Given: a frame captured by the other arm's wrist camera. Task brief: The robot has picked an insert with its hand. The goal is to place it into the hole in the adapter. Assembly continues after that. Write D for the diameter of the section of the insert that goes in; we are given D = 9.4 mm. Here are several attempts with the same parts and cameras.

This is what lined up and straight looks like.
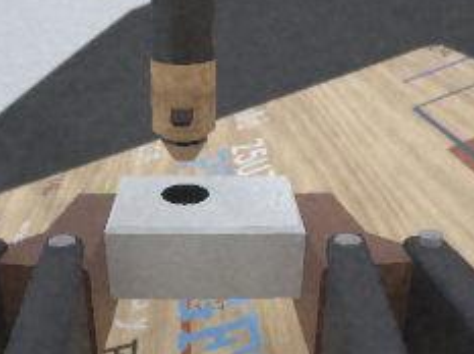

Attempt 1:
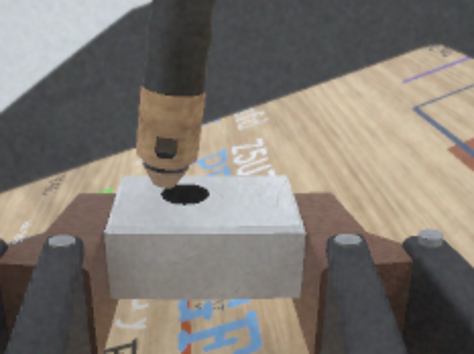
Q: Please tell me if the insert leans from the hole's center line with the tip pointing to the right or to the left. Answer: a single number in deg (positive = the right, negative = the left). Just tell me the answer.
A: -7
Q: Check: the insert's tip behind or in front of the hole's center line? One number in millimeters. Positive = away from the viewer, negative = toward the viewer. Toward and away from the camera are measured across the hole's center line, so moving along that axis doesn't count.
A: -0.4
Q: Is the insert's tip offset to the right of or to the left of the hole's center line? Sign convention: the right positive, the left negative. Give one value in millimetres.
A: -4.3
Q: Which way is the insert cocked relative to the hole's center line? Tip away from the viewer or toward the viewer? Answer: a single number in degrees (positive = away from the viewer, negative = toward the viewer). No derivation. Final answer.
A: 1
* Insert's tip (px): (164, 182)

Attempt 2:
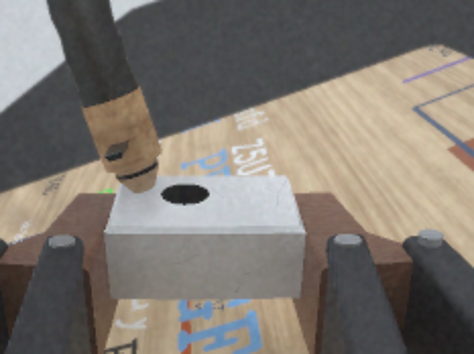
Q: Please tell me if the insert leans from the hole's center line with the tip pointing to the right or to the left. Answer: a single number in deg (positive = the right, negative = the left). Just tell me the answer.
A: 17
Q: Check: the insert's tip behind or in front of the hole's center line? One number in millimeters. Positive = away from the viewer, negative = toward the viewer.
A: 1.5
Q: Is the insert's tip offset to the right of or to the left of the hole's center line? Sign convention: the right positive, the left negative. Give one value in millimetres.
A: -8.5
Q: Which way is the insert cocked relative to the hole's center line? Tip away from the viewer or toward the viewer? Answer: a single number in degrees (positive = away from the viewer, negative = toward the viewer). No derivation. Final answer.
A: -6
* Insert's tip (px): (144, 188)

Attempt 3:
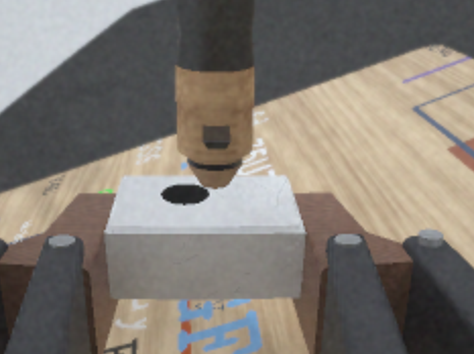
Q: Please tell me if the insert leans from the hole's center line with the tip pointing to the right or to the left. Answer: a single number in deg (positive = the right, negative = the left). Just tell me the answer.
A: 0
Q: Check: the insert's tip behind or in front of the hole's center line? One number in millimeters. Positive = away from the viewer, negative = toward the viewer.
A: -19.0
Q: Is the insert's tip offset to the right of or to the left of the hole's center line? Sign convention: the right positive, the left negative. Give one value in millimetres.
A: 5.5
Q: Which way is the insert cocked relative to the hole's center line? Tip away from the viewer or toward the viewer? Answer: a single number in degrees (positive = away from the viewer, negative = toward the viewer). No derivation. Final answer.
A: -1
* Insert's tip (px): (214, 182)

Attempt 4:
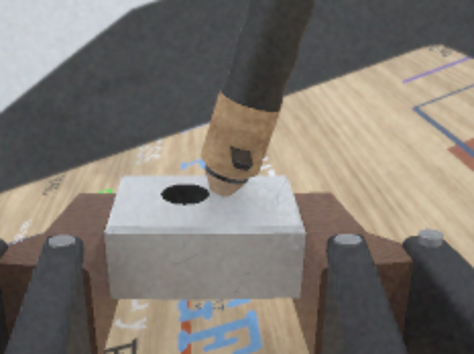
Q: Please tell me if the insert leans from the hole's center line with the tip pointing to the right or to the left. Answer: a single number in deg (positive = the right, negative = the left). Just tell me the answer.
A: -16
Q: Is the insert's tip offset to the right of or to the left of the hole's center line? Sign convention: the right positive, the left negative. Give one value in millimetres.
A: 7.4
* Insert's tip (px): (220, 190)

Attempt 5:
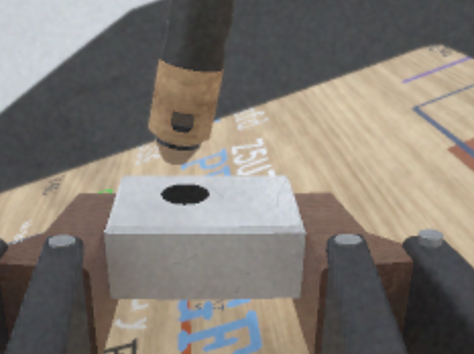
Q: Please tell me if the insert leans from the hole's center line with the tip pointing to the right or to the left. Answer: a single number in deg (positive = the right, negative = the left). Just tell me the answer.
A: -10
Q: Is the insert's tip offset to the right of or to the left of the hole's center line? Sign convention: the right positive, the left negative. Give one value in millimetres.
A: -2.1
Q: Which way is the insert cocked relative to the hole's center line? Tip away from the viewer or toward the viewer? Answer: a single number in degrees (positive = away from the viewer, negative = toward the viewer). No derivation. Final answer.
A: 1
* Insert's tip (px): (174, 160)

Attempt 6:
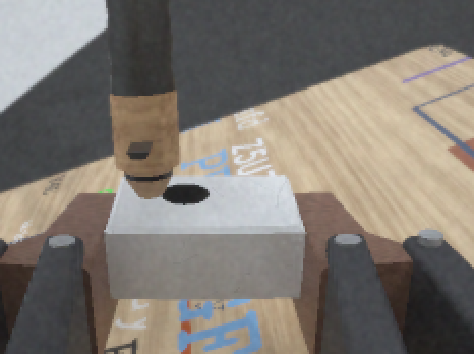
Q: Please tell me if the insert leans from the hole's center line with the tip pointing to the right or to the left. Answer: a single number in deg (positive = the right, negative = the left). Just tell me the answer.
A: 2
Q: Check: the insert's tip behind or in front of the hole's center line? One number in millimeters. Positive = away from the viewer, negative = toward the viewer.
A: -6.5
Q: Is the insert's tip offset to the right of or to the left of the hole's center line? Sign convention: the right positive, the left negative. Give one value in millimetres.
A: -7.0
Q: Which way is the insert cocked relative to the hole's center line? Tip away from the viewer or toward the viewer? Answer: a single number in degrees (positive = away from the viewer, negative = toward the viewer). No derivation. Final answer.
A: -7
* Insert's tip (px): (150, 194)

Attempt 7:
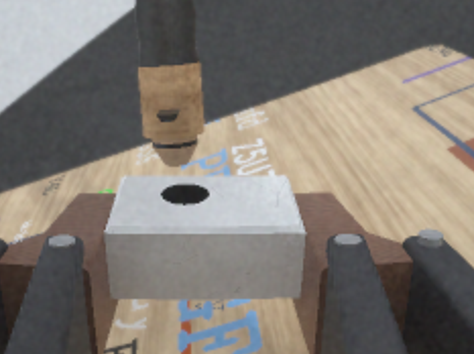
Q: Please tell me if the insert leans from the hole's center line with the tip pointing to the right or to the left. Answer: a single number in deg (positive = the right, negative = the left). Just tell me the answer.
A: 4
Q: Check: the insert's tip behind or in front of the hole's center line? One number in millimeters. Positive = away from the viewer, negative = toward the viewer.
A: 1.6
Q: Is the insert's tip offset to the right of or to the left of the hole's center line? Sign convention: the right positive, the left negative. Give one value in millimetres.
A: -1.6
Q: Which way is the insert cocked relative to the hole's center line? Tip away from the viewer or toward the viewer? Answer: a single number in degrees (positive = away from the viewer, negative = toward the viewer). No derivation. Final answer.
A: -10
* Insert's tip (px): (176, 163)
